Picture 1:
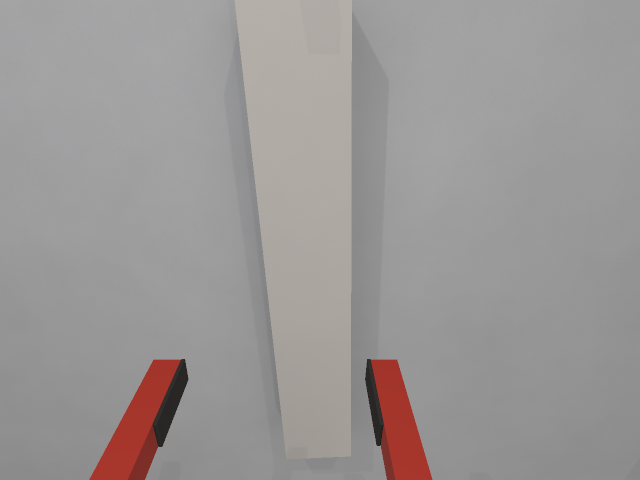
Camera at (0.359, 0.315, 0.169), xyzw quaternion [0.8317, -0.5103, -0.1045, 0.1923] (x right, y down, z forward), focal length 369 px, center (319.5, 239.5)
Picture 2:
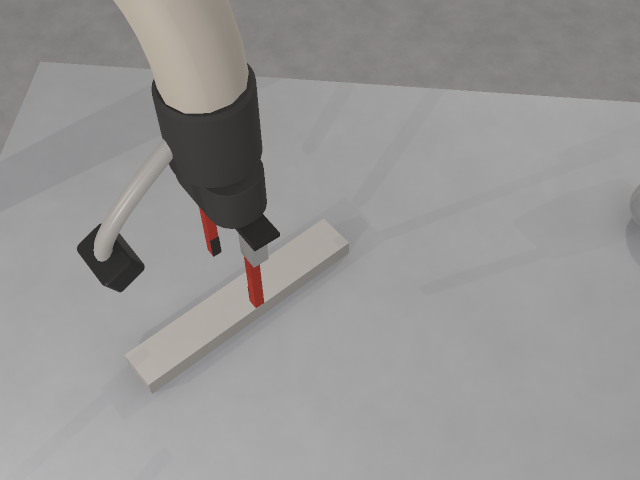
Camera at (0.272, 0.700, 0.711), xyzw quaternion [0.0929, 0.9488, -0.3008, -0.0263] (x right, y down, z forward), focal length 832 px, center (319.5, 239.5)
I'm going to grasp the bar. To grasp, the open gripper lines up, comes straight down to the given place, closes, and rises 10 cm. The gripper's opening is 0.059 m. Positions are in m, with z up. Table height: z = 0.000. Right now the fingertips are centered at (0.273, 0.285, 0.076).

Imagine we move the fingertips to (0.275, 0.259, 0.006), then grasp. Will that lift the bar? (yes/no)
no

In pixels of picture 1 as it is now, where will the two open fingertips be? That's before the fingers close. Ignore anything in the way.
(278, 280) and (392, 281)

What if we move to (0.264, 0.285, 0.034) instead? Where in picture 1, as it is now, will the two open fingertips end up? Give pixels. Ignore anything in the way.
(209, 311) and (343, 312)

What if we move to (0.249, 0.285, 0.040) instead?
(194, 344) and (328, 344)

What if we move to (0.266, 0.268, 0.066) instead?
(232, 375) and (390, 375)
